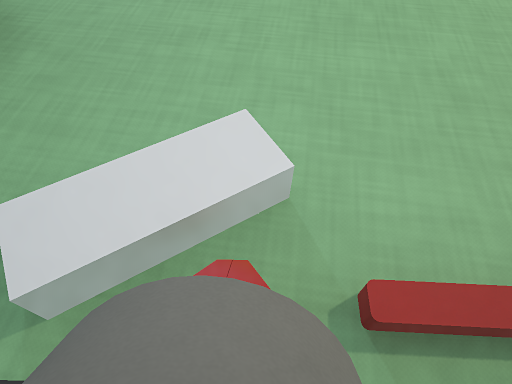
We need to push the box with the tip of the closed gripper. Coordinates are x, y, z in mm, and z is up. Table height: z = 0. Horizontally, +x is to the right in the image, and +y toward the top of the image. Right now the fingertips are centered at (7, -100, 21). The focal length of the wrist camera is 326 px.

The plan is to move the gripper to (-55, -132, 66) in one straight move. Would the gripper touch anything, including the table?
No.

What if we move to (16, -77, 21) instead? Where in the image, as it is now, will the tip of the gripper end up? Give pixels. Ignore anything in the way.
(250, 222)
